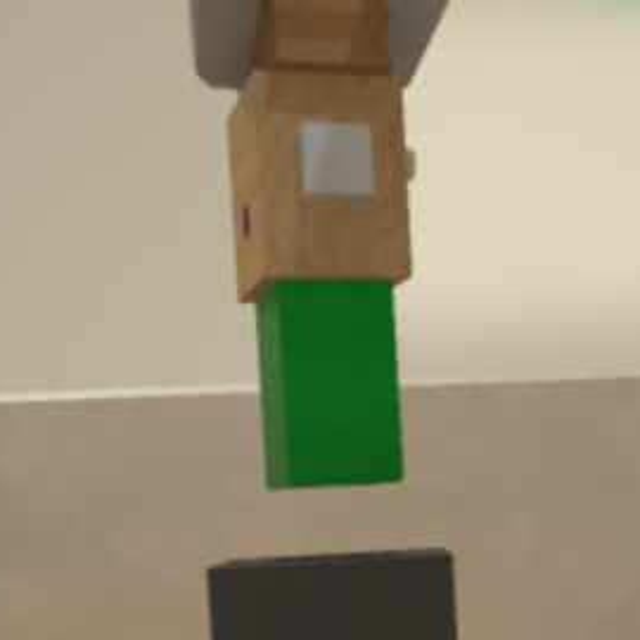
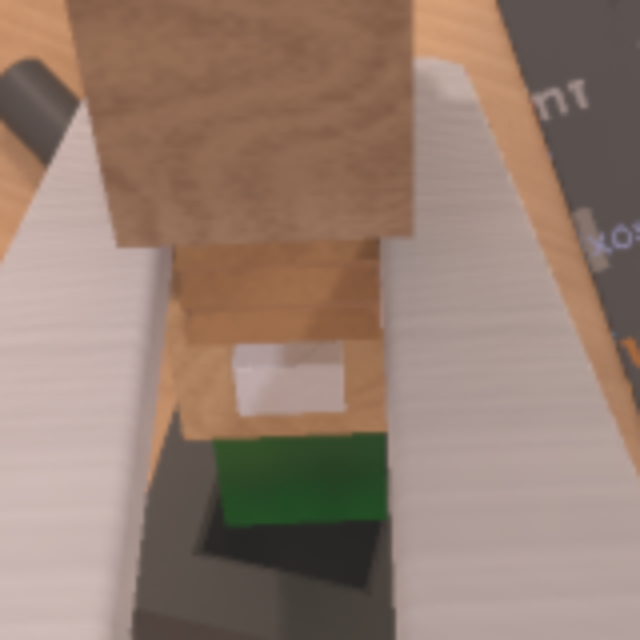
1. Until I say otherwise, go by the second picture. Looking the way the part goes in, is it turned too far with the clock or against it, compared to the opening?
Against it
